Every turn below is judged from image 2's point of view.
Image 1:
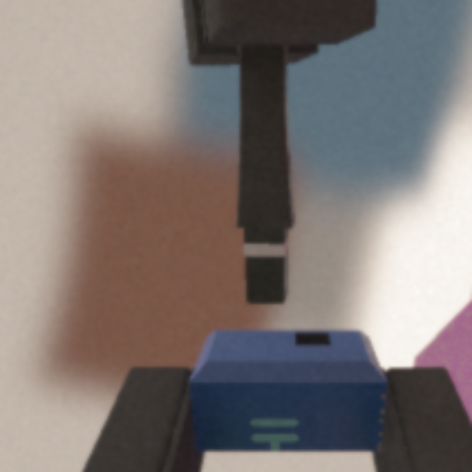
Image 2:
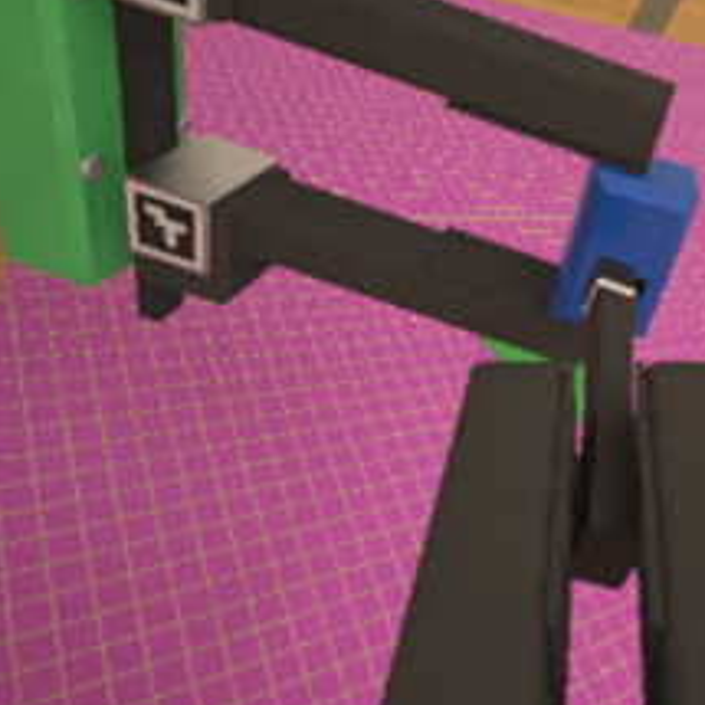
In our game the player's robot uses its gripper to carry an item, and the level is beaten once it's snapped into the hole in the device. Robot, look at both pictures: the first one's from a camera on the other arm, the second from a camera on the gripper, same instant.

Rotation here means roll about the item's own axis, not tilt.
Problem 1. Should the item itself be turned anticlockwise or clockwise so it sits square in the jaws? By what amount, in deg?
Anticlockwise, 22°
